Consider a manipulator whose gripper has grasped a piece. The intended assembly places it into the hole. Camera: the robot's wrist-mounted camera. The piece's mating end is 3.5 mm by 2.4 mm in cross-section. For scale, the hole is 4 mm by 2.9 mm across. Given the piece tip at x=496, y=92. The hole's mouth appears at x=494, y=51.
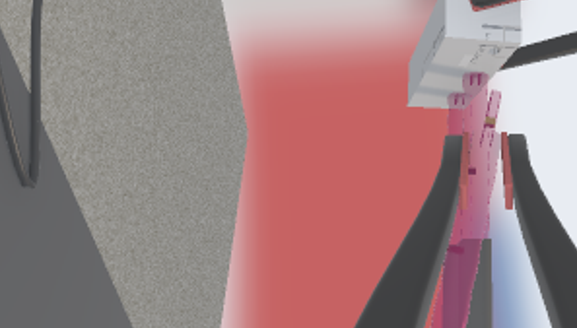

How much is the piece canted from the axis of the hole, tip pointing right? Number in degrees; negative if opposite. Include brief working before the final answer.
Tip at x=496, y=92
50 mm back along its center line: x=452, y=304
If it were straight, that would be at x=499, y=309
The difference has a component of 46.3 px left
At about 4.5 px/mm, that's 46.3 / 4.5 = 10.3 mm
Its back end leans asin(10.3 / 50) = 12° that way, so its tip points right
Final answer: 12
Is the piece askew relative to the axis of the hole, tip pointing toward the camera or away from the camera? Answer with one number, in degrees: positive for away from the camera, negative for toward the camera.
4
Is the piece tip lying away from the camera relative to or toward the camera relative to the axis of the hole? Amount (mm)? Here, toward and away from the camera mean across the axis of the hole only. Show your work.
Tip at x=496, y=92, hole at x=494, y=51
Gap along the axis ≈ 11.9 mm
Pushed straight in, it lands at x=495, y=48
Its miss has a component of 2.5 px toward the camera
Scale that way ≈ 1.27 px/mm
Offset = 2.5 / 1.27 = 2.0 mm
Final answer: Toward, 2.0 mm
